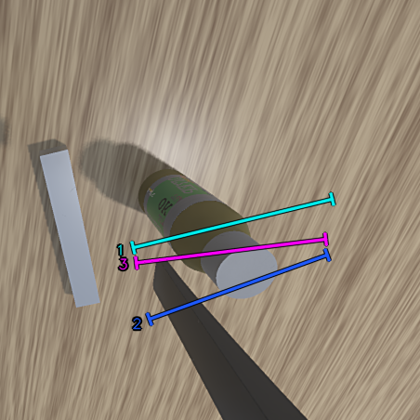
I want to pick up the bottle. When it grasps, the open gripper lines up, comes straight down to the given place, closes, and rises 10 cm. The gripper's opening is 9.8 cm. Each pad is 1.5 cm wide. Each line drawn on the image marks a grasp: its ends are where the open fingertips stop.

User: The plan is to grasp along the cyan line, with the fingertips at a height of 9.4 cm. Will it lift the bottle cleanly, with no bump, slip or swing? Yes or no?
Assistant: No
